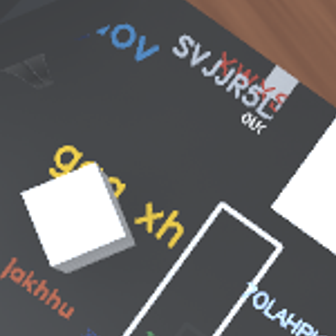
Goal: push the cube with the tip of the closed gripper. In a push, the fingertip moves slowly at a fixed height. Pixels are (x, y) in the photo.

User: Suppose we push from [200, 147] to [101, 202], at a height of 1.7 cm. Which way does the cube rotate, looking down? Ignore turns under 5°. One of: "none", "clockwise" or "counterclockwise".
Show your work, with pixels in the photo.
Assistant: In the photo, it goes mostly left.
The center of mass is at [80, 219]. Projected to the push's height, it's at [76, 216].
The push's line passes through the center of mass.
Pushing left, through the center of mass, slides it with almost no turn.
Answer: none
